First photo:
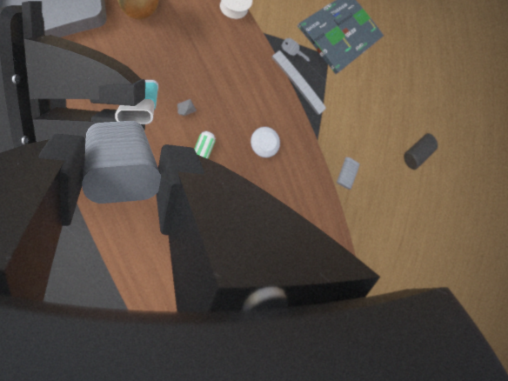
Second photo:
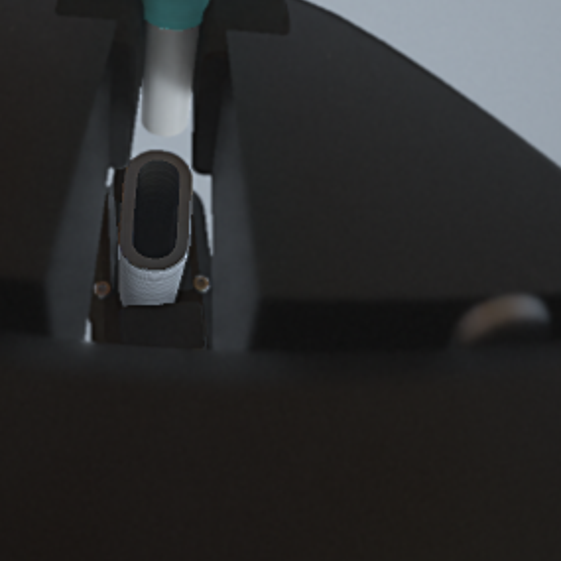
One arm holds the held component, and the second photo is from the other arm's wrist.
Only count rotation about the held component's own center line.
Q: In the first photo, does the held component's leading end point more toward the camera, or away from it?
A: away

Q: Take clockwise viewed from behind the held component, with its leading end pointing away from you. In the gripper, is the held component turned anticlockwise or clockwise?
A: anticlockwise

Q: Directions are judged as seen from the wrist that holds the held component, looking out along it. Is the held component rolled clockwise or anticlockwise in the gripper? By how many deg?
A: 8 degrees anticlockwise

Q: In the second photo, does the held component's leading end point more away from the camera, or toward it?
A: toward
